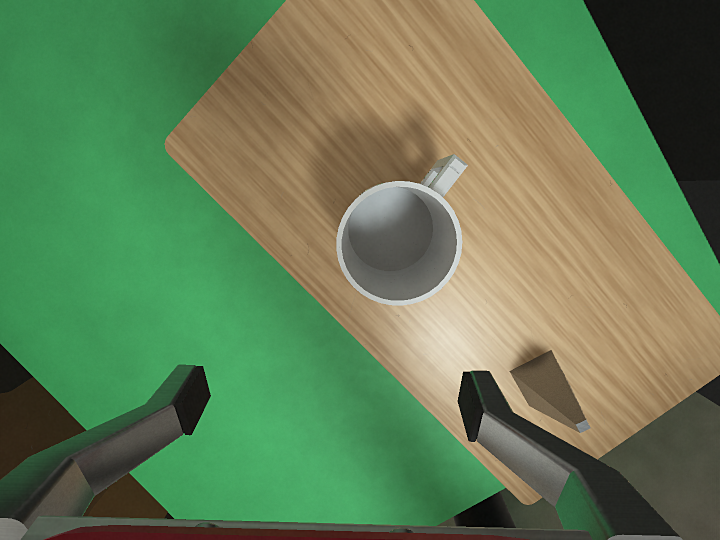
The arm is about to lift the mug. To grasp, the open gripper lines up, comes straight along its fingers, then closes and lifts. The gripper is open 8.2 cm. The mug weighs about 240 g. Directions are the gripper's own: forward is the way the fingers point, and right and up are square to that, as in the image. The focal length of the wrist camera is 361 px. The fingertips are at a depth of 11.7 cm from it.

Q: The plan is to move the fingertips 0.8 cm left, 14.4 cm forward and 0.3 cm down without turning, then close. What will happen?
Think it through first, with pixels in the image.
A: Open fingertips: (280, 228) and (400, 230)
Their height above the table: 8.4 cm
Way in: clear.
The fingers overlap it by 1.1 cm from their tips.
Width at the pads: 0.6 cm
Once gripped, the pads press on it head-on.
Weight: about 240 g
Center of mass: (397, 229)
The pads can hold that.
Answer: It's held firmly, and lifts cleanly.

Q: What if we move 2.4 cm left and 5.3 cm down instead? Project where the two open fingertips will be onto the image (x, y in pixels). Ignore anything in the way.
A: (174, 478) and (380, 483)

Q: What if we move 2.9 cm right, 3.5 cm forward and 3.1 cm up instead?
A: (306, 249) and (528, 253)
